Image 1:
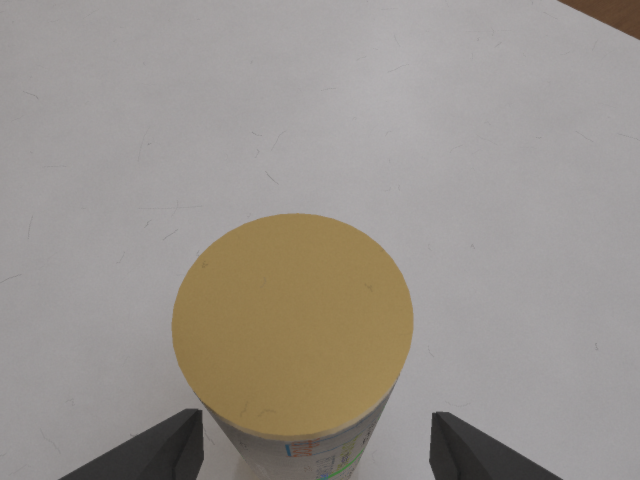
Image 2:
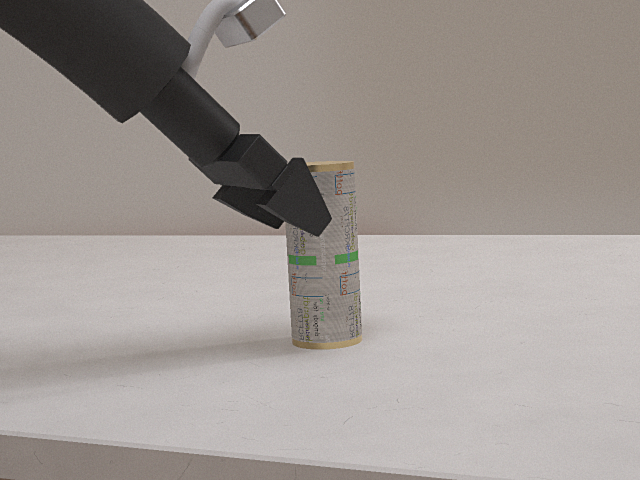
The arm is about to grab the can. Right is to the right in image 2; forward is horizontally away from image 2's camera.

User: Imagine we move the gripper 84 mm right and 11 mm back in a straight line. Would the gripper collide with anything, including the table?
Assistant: Yes
